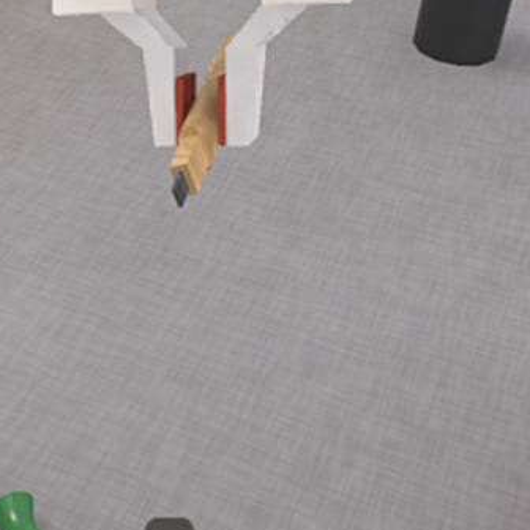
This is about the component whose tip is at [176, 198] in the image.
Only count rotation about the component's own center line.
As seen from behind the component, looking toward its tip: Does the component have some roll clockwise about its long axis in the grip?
Yes
